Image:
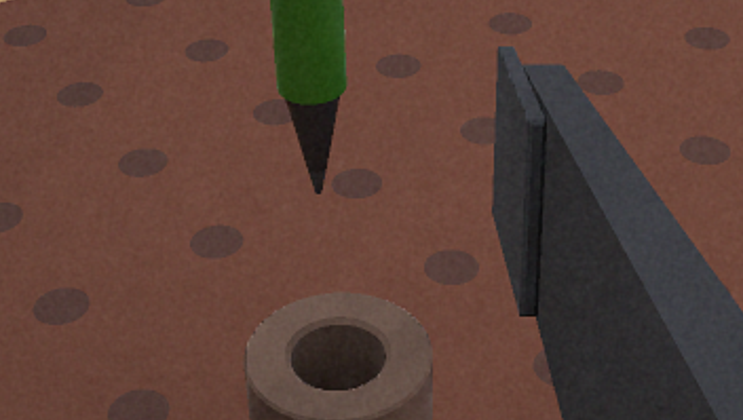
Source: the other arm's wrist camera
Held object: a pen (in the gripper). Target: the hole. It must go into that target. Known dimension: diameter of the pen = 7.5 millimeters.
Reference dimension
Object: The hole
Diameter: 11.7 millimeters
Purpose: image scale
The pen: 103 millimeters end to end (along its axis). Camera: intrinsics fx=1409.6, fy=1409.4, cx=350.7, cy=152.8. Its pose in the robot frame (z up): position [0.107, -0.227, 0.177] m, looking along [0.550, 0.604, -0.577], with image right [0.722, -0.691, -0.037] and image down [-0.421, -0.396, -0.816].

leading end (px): (318, 192)
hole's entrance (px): (338, 352)
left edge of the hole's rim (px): (290, 355)
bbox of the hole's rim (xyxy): [290, 320, 385, 386]
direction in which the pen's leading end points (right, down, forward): [0.04, 0.82, 0.58]
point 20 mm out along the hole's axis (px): (330, 223)
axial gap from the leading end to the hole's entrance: 23 mm
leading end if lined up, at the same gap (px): (329, 200)
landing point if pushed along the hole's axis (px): (328, 344)
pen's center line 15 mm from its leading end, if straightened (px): (311, 80)
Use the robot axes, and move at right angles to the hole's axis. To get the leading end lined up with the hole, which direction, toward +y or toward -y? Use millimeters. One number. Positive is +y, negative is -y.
-2
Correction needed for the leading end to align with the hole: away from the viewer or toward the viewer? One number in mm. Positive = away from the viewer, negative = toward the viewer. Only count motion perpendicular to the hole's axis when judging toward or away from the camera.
-2
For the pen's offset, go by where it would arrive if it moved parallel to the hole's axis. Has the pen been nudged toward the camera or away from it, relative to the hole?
Away from it
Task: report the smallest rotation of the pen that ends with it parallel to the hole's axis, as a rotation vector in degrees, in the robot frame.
[0, 0, 0]
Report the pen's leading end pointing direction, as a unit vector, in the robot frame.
[0.00, 0.00, -1.00]
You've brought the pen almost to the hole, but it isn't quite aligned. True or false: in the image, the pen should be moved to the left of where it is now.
False
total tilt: 0°
